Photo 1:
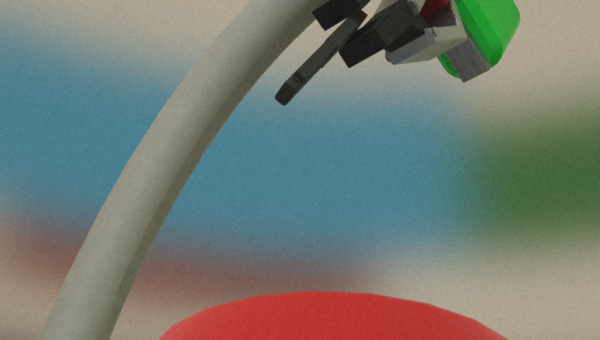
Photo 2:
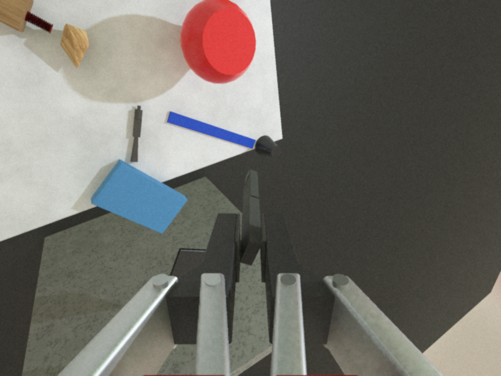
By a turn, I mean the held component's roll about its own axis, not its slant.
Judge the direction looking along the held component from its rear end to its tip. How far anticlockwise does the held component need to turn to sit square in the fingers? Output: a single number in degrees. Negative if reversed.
+21
